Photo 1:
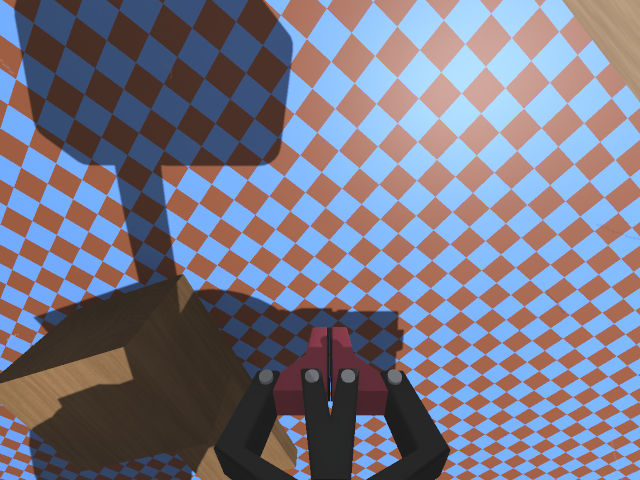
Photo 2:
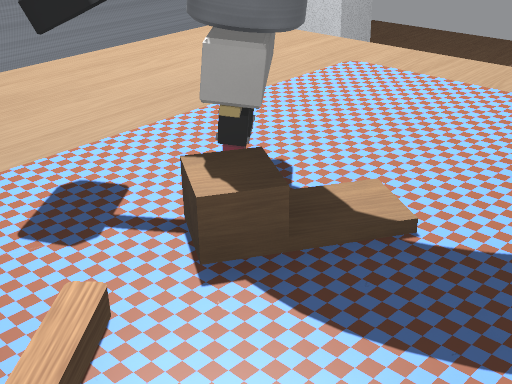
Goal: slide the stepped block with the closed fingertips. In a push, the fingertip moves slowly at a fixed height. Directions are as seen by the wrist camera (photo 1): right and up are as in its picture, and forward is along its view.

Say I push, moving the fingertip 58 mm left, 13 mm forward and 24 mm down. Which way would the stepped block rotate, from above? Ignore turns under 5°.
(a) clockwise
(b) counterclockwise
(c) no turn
a

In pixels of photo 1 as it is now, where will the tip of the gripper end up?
(199, 383)

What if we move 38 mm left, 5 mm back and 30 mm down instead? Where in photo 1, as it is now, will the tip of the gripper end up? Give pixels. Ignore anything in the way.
(232, 419)

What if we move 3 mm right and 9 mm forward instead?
(336, 333)
